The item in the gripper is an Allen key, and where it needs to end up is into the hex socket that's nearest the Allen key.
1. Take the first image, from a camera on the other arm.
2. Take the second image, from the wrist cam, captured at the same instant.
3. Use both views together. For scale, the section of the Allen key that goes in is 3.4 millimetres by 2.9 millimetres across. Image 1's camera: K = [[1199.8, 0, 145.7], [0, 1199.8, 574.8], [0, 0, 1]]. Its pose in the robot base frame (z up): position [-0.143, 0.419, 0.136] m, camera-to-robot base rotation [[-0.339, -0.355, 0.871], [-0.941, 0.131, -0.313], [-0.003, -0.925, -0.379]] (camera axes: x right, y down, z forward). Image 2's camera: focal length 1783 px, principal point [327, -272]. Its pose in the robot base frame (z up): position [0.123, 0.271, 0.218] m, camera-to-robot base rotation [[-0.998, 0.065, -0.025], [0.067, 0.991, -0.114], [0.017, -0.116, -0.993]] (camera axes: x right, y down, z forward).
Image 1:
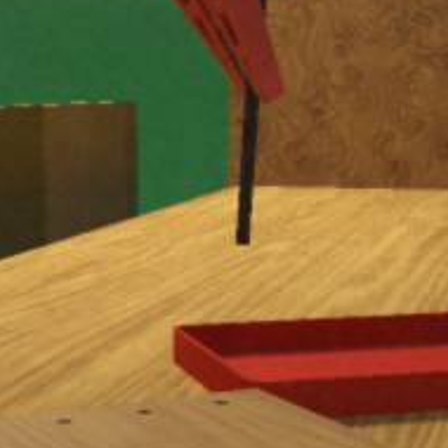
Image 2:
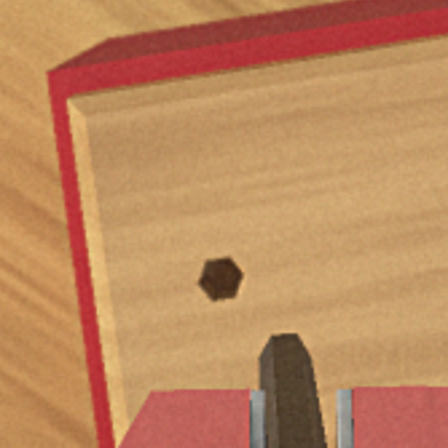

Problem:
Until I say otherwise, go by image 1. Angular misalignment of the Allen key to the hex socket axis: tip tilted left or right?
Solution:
Left

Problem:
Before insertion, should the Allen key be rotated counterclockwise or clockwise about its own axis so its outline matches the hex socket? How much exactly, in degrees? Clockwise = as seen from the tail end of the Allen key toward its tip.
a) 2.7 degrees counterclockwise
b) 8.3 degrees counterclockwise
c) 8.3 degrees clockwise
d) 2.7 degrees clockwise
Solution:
b

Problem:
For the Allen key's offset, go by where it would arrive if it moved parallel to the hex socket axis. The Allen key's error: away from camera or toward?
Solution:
Toward the camera.

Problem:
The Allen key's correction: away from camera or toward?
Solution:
Away from the camera.

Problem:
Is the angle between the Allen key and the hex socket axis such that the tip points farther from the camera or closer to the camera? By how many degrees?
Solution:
0.8 degrees farther

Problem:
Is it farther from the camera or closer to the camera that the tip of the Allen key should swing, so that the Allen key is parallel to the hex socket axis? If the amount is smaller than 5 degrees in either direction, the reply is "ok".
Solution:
ok

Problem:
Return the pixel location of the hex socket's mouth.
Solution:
[221, 402]

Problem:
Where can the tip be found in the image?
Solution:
[242, 244]

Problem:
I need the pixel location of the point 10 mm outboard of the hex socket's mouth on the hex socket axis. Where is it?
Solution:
[221, 363]

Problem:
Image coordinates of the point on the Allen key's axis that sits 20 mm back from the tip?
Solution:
[248, 155]

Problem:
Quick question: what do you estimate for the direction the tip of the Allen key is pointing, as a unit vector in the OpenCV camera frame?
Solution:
[-0.04, 0.92, 0.39]

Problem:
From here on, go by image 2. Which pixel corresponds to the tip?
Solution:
[284, 357]

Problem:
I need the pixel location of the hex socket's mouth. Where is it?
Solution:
[222, 279]

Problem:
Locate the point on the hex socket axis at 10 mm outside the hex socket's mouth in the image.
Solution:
[216, 303]

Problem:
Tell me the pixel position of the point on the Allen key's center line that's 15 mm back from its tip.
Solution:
[290, 411]

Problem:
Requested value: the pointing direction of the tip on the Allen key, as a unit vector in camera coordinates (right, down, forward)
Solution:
[-0.04, 0.15, 0.99]

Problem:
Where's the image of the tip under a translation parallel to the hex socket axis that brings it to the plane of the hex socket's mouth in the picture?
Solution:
[287, 249]

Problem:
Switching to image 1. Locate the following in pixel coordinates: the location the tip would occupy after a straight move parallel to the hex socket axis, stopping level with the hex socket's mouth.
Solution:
[238, 407]
